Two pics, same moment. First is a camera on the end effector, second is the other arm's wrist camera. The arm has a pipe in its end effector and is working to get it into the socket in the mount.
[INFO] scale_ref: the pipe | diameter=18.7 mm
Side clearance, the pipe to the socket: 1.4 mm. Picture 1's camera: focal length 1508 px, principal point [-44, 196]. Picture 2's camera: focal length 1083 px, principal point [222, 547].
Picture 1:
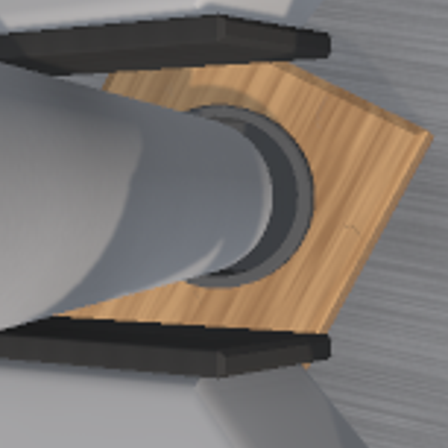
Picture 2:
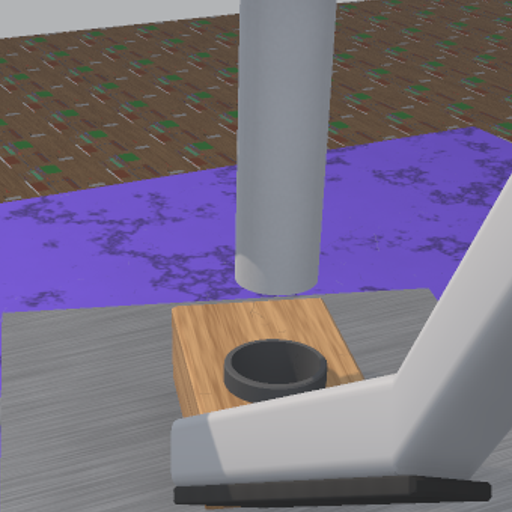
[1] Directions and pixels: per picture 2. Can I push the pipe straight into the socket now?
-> Yes. It's lined up and straight, so guide it straight in.
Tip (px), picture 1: [193, 196]
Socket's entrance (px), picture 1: [216, 196]
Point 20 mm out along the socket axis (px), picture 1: [187, 196]
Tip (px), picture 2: [276, 277]
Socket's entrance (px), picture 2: [275, 362]
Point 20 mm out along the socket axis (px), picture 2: [279, 283]
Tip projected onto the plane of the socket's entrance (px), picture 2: [272, 363]
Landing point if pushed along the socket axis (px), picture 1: [223, 196]
